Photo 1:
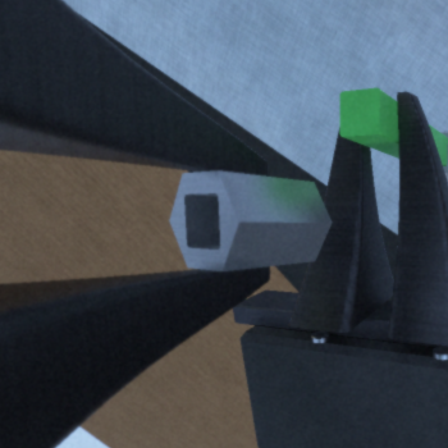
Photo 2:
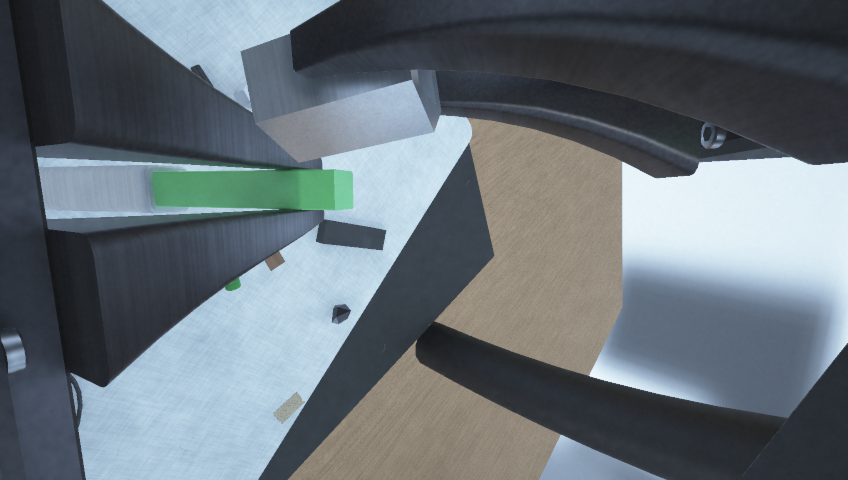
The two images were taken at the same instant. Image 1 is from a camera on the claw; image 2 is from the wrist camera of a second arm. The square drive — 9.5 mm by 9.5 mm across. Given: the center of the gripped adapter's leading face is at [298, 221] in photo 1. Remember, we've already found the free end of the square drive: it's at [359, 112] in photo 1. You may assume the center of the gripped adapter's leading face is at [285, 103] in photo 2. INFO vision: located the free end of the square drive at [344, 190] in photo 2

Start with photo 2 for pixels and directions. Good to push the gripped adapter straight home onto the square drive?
No. Swing the gripped adapter's back end 10° down in the image, pivoting on its leading end. Shift the gripped adapter 17.1 mm down in the image and 21.6 mm away from the camera. Then guide it straight on.
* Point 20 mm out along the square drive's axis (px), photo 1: [307, 84]
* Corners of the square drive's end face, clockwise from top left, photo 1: [339, 91], [380, 87], [379, 134], [340, 136]
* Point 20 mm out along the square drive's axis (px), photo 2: [423, 190]
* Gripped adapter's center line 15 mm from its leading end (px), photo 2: [365, 80]
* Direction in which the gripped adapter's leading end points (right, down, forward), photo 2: [-0.95, 0.13, 0.28]
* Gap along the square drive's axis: 1.8 mm
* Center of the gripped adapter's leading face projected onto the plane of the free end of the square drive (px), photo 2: [276, 103]
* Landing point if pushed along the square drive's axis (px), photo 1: [303, 221]

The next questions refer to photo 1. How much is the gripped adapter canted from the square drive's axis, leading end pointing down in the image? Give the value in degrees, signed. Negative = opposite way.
-3
